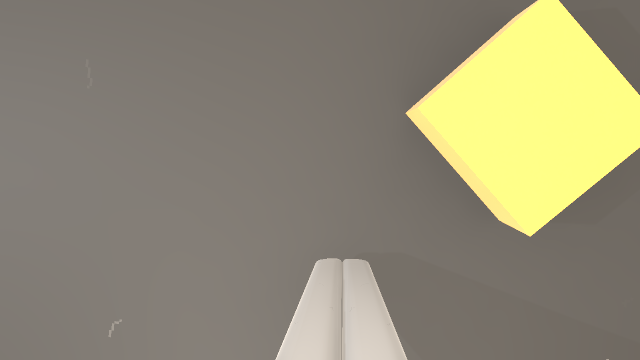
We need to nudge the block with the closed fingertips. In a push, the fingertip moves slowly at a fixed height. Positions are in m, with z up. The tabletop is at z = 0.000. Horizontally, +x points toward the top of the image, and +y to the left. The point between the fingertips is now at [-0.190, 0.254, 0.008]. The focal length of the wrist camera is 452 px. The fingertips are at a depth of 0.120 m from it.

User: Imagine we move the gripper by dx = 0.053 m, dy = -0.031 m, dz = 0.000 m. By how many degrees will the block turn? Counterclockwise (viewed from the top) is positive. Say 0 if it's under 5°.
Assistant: -40
